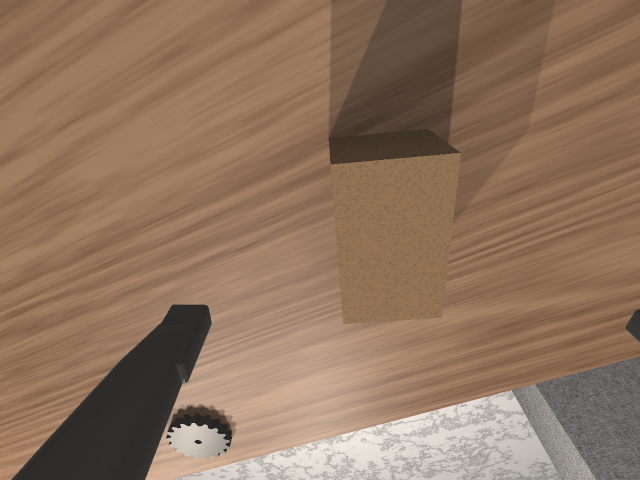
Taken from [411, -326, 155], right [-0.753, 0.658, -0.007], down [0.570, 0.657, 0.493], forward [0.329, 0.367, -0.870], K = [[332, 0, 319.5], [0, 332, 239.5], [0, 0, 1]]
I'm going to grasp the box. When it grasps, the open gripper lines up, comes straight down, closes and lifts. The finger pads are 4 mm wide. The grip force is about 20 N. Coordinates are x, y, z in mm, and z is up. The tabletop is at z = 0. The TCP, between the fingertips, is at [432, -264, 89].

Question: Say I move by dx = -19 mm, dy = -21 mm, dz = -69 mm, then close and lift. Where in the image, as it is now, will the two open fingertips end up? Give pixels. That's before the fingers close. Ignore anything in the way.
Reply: [251, 143] and [524, 145]

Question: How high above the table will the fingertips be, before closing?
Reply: 21 mm

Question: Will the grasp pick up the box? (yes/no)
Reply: yes

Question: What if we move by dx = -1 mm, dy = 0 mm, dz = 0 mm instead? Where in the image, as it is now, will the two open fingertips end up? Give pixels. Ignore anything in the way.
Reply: [213, 312] and [632, 316]

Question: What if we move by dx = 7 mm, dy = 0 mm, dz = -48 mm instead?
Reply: [235, 239] and [512, 241]

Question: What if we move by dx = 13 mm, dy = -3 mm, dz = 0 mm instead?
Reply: [171, 330] and [575, 335]

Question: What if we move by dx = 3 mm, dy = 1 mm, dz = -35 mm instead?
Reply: [236, 251] and [541, 254]
